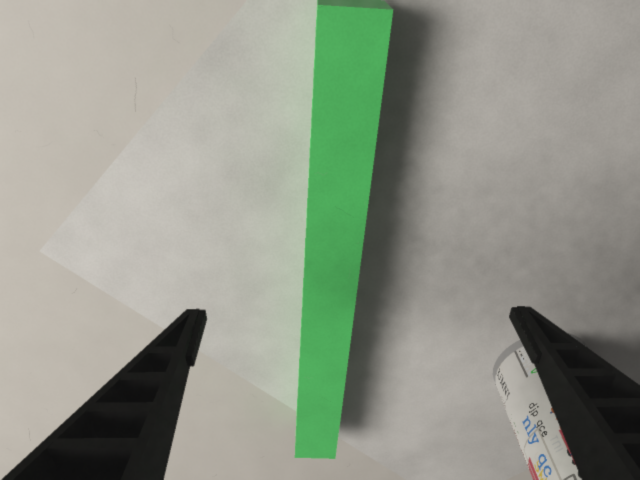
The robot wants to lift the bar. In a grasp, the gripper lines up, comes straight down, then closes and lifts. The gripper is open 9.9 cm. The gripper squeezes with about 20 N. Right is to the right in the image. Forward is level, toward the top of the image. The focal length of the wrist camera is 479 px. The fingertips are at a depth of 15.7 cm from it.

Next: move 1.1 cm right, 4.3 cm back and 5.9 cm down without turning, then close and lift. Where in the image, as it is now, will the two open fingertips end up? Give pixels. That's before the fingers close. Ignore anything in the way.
(264, 299) and (470, 297)

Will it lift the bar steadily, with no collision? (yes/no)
yes
